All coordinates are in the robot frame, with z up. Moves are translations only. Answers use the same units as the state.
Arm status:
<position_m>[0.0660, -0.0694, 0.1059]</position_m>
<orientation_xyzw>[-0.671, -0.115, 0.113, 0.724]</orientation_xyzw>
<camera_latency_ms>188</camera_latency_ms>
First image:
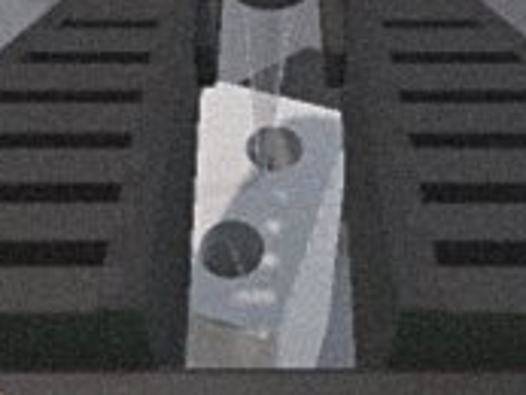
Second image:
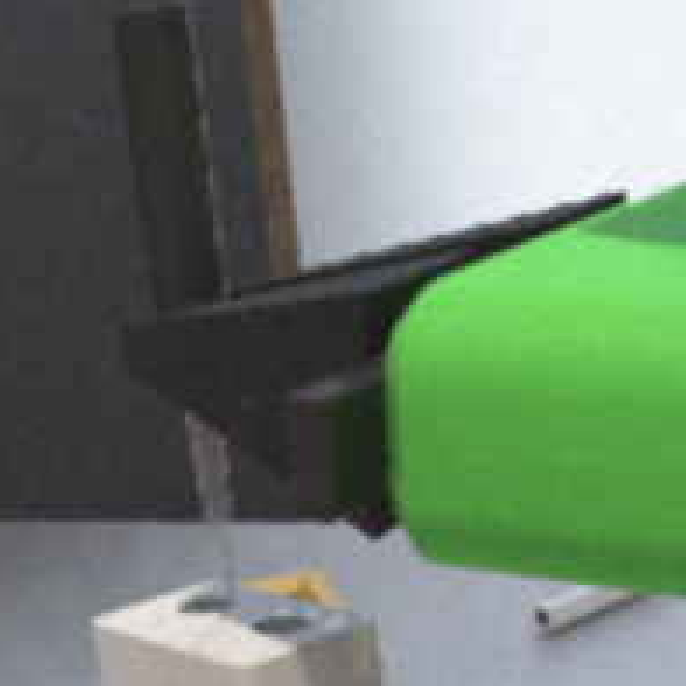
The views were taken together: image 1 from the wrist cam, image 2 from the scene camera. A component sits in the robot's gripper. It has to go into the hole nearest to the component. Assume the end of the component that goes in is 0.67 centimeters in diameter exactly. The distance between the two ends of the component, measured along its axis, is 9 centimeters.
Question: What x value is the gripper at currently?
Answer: 0.0660
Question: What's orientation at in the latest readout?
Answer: [-0.671, -0.115, 0.113, 0.724]
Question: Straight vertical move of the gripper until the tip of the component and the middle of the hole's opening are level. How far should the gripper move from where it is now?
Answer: [0.0000, 0.0000, -0.0010]
